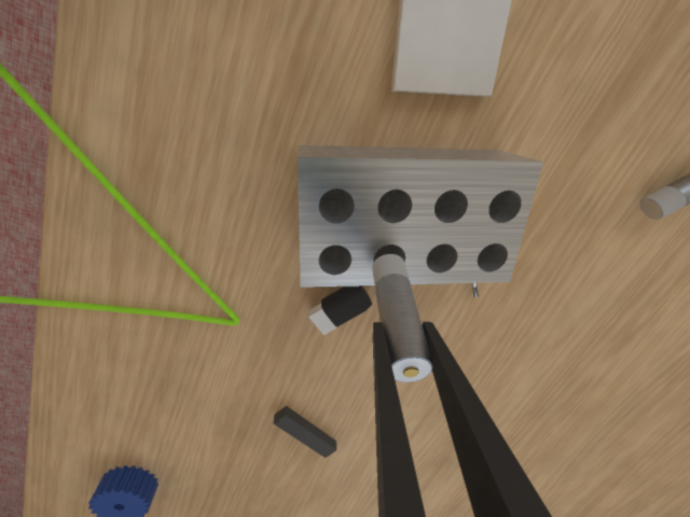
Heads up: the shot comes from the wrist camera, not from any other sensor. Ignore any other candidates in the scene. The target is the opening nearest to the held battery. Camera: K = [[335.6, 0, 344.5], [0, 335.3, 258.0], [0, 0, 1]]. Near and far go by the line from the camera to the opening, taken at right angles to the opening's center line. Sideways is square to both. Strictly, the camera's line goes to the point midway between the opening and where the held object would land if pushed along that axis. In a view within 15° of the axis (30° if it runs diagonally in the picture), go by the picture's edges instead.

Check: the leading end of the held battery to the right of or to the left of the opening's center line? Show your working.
Tip at x=388, y=266, opening at x=389, y=259
Gap along the axis ≈ 8.6 mm
Pushed straight in, it lands at x=385, y=260
Its miss has a component of 4.3 px to the left
Scale that way ≈ 1.74 px/mm
Offset = 4.3 / 1.74 = 2.5 mm
So: Left
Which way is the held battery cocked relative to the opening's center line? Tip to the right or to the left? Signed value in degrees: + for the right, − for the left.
+10
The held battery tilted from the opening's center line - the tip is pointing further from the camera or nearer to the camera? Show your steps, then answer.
Tip at x=388, y=266
50 mm back along its center line: x=404, y=340
If it were straight, that would be at x=415, y=320
The difference has a component of 15.6 px further from the camera
At about 1.83 px/mm, that's 15.6 / 1.83 = 8.5 mm
Its rear end leans asin(8.5 / 50) = 10° that way, so its tip points nearer to the camera
So: Nearer
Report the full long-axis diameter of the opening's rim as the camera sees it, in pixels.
33 px
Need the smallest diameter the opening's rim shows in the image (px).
28 px
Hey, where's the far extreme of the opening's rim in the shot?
x=396, y=272
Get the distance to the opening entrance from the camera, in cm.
19.5 cm
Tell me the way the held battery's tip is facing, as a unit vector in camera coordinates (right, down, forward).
[-0.04, -0.62, 0.78]
